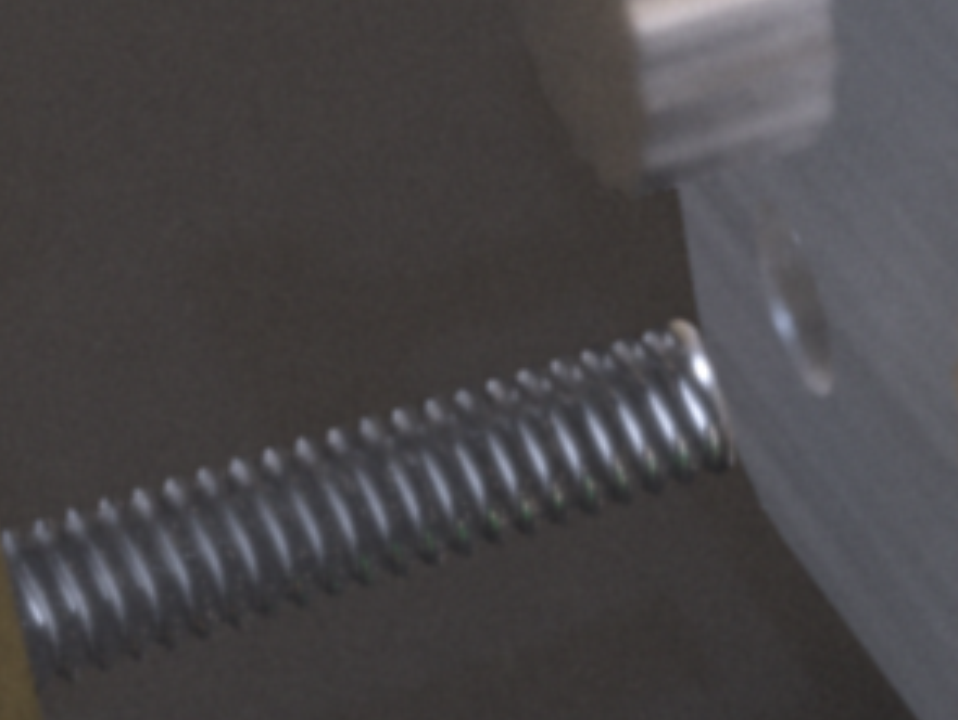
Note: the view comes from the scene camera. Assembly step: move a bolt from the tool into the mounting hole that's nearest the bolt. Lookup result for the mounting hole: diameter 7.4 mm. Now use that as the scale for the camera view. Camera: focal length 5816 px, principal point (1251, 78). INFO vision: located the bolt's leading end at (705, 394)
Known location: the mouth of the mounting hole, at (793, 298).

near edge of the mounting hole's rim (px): (818, 290)
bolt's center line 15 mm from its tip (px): (309, 520)
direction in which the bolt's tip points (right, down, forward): [0.90, -0.28, 0.33]
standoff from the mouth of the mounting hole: 4 mm
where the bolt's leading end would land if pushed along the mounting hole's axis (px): (805, 362)
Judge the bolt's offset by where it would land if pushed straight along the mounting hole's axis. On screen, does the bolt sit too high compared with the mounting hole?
No
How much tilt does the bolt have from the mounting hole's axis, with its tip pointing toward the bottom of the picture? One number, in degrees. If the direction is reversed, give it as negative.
0
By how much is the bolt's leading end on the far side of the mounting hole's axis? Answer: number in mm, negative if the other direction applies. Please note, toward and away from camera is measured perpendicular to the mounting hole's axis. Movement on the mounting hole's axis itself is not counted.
+1
